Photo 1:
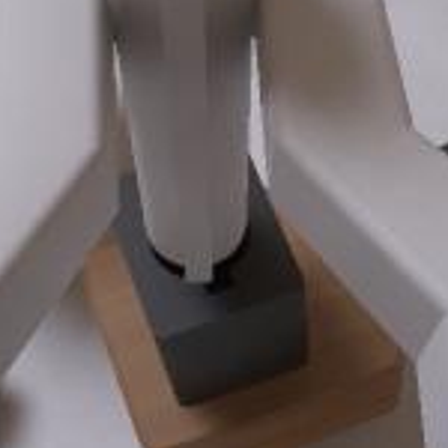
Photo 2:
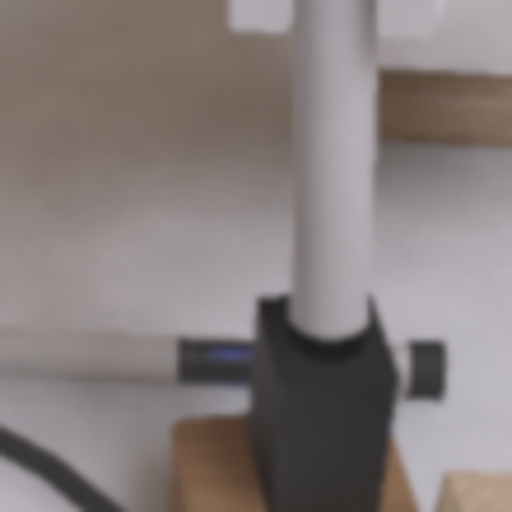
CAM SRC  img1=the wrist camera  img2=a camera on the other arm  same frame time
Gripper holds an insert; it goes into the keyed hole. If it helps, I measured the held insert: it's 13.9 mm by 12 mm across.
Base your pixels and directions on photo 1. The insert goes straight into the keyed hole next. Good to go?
No. Swing the insert's tail end 2.9 deg to the left and 7.0 deg further from the camera, pivoting on its lower end. Roll it 16.2 deg anticlockwise, as seen from its tail end. Then slide it straight in.
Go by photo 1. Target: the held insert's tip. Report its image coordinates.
x=195, y=219
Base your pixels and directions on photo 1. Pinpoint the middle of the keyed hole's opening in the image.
x=199, y=234
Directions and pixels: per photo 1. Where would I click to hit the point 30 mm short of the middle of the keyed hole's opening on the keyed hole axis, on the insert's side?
x=173, y=118
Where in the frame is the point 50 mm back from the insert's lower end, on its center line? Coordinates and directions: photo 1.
x=184, y=40
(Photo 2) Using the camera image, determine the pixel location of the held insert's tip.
x=329, y=316
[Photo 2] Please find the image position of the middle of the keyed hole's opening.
x=326, y=337
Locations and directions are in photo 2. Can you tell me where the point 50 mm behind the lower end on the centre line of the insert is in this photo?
x=336, y=19
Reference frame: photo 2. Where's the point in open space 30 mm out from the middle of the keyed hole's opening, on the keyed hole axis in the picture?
x=343, y=180
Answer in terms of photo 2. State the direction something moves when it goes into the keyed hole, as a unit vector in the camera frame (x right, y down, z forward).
[-0.04, 0.79, 0.62]
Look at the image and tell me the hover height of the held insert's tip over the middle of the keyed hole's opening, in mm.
4 mm
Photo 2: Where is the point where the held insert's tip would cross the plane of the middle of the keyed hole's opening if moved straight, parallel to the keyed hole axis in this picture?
x=327, y=337
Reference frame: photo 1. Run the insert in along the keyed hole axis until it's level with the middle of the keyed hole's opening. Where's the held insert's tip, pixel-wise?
x=198, y=233
